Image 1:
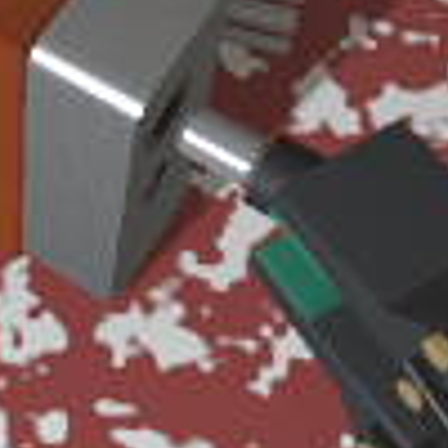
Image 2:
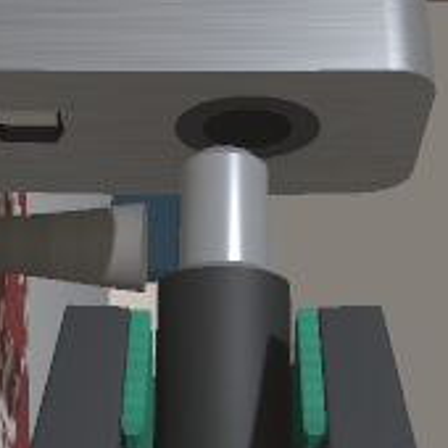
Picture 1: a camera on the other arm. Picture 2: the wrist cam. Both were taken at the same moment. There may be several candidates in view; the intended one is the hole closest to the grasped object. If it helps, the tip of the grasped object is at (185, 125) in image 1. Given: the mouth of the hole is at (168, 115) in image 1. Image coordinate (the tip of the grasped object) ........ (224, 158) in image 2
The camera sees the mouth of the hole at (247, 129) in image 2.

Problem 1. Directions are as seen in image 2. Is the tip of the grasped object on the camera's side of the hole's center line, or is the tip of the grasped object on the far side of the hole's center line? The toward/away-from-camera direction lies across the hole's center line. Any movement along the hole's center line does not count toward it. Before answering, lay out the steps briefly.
Image 2: tip at (224, 158), hole at (247, 129)
Image 1: tip at (185, 125), hole at (168, 115)
Let g be the gap along the axis, d the offset away from image 2's camera, and s the offset to the right in image 2
s ≈ -2.4 mm
In image 2 it looks 3.0 mm out along the axis: 0.9 g + 0.44 d = 3.0
In image 1 it looks 0.0 mm across the axis (down is positive): -0.88 d - 0.48 s = 0.0
Solving: g = 2.7 mm, d = 1.3 mm
Answer: Far side
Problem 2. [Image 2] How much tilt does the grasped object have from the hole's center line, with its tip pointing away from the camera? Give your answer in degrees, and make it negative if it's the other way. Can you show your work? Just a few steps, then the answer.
Tip at (224, 158)
20 mm back along its center line: (223, 345)
If it were straight, that would be at (223, 345)
The difference has a component of 0.0 px away from the camera
At about 2.81 px/mm, that's 0.0 / 2.81 = 0.0 mm
Its back end leans asin(0.0 / 20) = 0° that way
Answer: 0
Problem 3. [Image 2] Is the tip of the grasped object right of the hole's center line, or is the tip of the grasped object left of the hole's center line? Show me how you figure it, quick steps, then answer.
Tip at (224, 158), hole at (247, 129)
Gap along the axis ≈ 2.7 mm
Pushed straight in, it lands at (224, 134)
Its miss has a component of 23.4 px left
Scale that way ≈ 9.77 px/mm
Offset = 23.4 / 9.77 = 2.4 mm
Answer: Left
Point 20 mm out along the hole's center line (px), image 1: (278, 177)
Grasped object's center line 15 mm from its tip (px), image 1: (267, 170)
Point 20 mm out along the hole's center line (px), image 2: (248, 314)
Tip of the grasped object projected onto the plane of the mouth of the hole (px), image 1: (170, 116)
